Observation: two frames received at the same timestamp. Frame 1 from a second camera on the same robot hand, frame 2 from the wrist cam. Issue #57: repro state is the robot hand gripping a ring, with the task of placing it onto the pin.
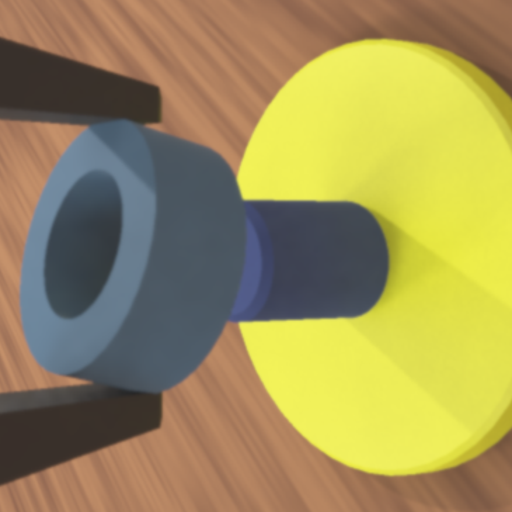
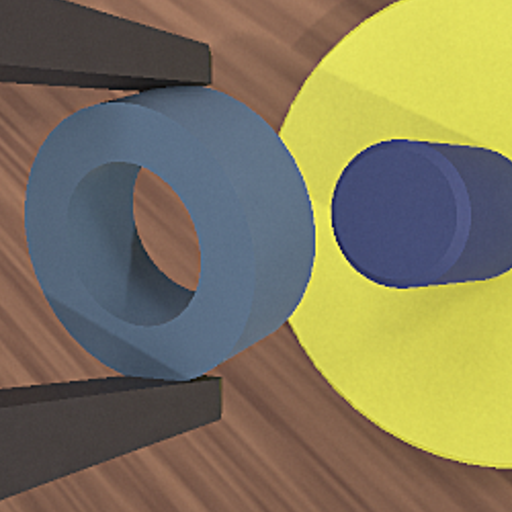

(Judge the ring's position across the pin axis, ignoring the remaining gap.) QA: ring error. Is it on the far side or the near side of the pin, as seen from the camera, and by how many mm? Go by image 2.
Far side, 16.8 mm
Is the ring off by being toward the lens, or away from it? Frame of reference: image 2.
Away from the lens, 16.8 mm.
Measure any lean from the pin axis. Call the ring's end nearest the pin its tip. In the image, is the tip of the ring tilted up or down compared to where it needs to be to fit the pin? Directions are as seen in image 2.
up
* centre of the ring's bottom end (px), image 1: (166, 266)
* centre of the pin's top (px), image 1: (227, 260)
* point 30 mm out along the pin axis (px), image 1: (65, 262)
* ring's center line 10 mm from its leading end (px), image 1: (106, 250)
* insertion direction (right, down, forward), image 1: [0.92, 0.02, 0.40]
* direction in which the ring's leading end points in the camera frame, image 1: [0.89, 0.26, 0.38]
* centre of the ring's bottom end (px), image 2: (195, 217)
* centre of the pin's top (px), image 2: (393, 213)
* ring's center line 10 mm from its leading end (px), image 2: (150, 236)
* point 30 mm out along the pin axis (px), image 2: (274, 214)
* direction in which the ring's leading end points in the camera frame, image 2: [0.67, -0.19, 0.72]
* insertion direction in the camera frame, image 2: [0.69, 0.05, 0.72]
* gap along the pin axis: 22.5 mm
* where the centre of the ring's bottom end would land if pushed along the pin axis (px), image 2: (286, 216)
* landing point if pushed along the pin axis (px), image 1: (294, 264)
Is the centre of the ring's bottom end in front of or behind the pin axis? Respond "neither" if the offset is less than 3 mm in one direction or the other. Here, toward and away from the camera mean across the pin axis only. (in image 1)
in front
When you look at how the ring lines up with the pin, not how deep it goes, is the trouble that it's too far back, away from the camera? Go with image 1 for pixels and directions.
No
